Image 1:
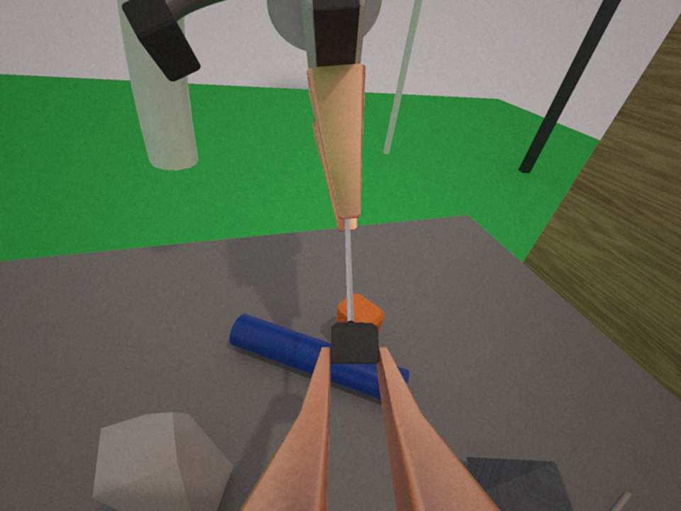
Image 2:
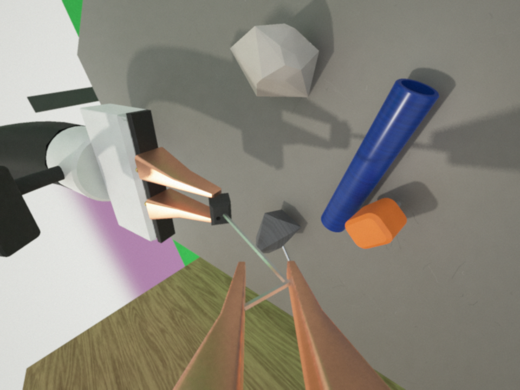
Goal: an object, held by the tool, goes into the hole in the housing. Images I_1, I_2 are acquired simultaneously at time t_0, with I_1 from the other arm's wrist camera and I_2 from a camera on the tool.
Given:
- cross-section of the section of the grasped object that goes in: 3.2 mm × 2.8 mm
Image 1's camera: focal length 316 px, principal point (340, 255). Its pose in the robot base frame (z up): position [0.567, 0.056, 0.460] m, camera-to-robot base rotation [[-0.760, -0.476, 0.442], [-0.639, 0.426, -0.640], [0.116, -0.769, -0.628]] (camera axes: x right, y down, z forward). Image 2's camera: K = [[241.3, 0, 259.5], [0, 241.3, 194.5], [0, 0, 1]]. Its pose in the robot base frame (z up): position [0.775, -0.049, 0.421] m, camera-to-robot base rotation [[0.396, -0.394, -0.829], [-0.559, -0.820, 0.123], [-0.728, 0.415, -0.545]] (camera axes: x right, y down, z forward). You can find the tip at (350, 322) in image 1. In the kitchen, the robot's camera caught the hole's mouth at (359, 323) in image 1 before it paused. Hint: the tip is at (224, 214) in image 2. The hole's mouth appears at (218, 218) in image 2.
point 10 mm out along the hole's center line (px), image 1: (358, 300)
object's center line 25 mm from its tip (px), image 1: (349, 277)
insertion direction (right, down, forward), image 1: [0.00, 0.93, -0.37]
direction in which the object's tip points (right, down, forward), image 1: [0.01, 0.76, -0.65]
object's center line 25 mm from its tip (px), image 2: (241, 232)
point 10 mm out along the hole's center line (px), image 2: (219, 226)
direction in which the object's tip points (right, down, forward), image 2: [-0.54, -0.41, 0.73]
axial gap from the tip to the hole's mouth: 1 mm
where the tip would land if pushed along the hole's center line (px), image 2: (224, 213)
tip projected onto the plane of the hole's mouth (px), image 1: (350, 325)
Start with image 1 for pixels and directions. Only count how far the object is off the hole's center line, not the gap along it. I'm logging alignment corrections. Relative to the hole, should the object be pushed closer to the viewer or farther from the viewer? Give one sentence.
It should be pushed closer to the viewer.
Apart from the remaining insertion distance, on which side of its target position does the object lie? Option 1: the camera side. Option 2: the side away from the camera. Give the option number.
2
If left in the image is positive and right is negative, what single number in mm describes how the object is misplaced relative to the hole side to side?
+4 mm
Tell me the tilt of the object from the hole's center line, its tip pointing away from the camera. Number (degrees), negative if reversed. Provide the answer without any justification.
-19
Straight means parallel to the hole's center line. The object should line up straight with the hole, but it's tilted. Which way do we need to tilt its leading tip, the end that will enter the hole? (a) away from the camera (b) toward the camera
a
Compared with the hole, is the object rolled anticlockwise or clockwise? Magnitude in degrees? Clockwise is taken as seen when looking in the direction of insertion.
Unclear from this view: probably between 27° clockwise and 26° anticlockwise. I'd look again from closer, or from another side.
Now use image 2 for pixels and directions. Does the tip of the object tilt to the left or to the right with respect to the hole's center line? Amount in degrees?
19° left
